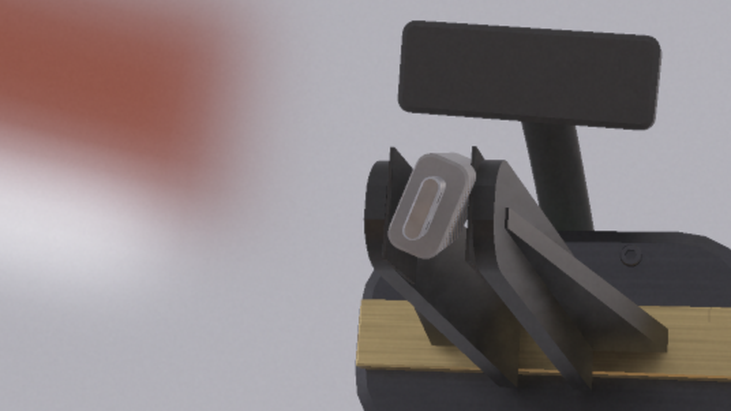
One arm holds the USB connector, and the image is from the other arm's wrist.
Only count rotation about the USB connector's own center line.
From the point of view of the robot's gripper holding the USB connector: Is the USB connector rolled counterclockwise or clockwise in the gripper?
counterclockwise
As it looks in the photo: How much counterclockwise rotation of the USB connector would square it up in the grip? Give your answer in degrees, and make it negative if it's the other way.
+23
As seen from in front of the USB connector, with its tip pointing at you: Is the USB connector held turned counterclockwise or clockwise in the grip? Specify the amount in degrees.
23° clockwise
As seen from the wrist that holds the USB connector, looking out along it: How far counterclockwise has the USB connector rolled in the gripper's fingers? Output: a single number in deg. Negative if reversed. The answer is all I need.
+23
